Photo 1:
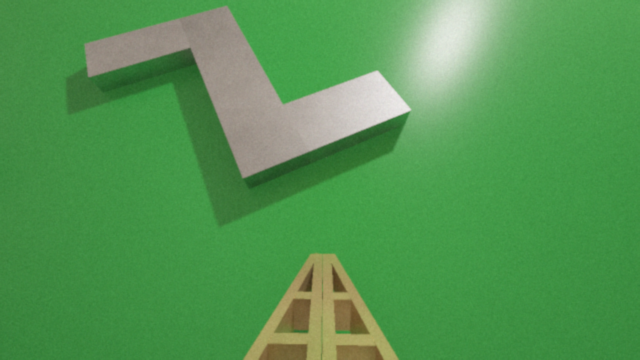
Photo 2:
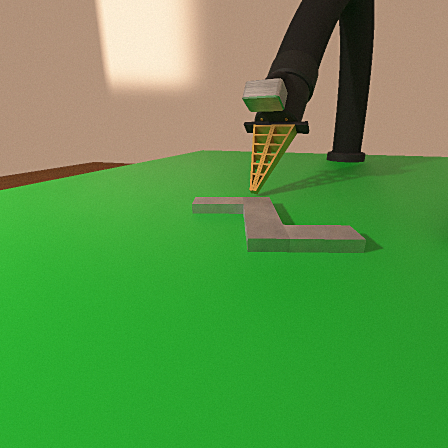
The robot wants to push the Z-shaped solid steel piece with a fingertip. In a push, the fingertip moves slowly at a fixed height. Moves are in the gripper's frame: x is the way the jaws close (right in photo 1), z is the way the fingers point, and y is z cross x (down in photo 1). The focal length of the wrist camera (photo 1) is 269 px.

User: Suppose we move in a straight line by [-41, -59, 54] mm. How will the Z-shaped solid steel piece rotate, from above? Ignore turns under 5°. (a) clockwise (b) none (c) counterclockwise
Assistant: b

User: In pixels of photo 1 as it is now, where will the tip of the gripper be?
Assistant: [243, 97]

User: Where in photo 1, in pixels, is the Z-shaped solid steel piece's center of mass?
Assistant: [236, 81]

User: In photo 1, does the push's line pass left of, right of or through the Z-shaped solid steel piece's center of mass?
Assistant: Through it
